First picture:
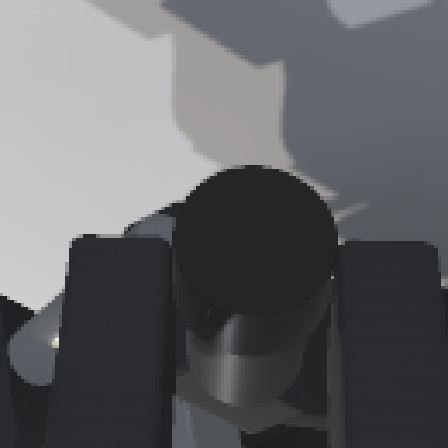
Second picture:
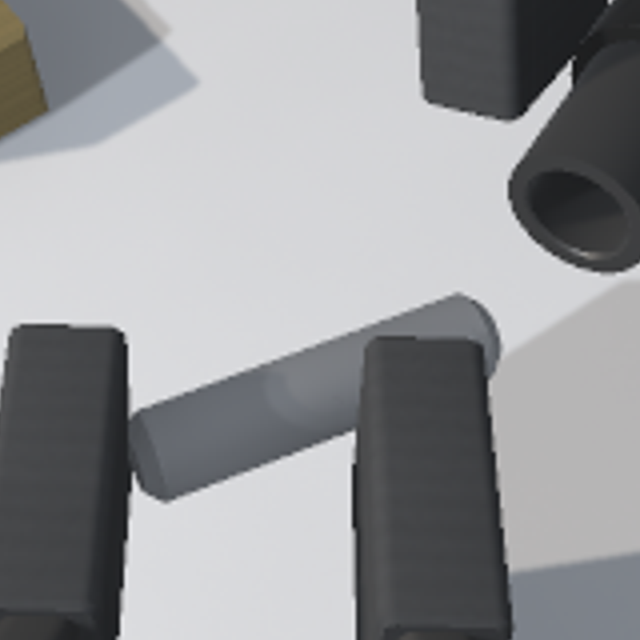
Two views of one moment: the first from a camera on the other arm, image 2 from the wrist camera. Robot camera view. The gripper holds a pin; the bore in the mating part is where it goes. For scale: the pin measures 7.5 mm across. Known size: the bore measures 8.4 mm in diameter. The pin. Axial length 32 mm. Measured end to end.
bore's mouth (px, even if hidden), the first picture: (244, 349)
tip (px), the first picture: (172, 237)
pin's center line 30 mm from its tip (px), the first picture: (37, 354)
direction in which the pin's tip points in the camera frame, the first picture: [0.56, -0.60, -0.57]
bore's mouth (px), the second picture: (576, 214)
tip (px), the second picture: (487, 330)
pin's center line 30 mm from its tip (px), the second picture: (156, 454)
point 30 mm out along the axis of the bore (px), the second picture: (388, 501)
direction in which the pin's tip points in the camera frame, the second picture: [0.93, -0.27, 0.27]
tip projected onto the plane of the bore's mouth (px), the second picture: (501, 308)
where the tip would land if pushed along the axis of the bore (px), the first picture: (173, 225)
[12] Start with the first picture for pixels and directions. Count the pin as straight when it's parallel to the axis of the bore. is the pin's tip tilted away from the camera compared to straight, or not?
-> yes
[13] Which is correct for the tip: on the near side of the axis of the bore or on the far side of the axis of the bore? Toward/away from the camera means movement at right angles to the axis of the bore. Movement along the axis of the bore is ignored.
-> far side
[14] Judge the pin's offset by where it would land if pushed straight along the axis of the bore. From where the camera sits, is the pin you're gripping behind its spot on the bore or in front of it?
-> Behind
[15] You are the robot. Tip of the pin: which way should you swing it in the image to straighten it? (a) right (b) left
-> b
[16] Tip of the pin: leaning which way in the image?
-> Right
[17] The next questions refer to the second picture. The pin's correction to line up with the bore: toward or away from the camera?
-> Toward
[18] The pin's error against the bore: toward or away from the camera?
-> Away
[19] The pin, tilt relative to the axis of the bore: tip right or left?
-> right
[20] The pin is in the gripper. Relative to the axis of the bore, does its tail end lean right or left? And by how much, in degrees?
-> left, 32°
